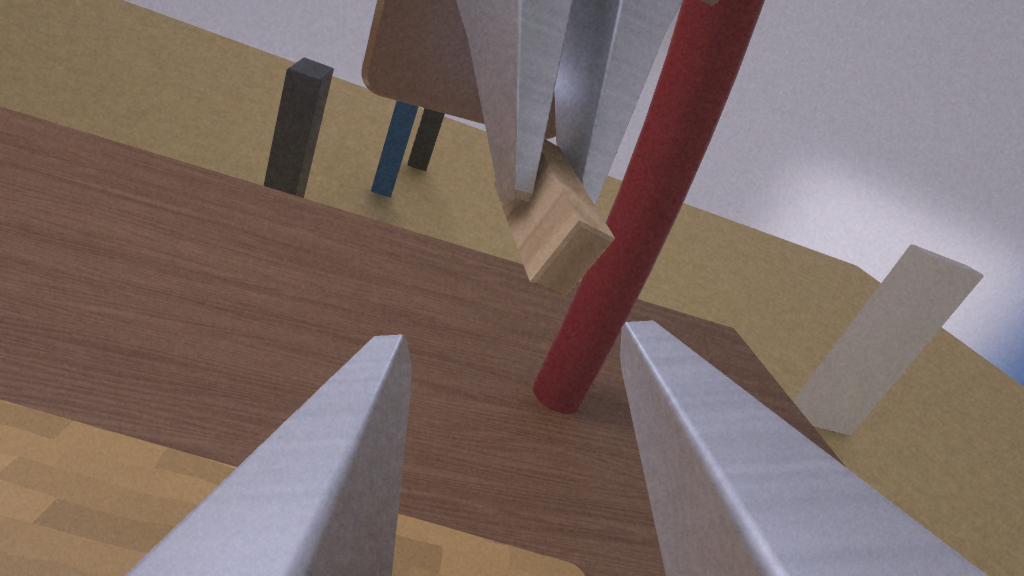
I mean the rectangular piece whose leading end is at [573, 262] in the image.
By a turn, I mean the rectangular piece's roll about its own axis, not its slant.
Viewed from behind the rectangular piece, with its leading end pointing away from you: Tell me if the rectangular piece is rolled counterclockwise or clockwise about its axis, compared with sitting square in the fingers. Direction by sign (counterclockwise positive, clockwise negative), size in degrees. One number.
11
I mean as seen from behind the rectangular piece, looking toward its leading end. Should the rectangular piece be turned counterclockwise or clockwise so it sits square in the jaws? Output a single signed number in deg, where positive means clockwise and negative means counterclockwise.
11
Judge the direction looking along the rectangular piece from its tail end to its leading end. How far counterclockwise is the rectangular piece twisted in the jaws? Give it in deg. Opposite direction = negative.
11
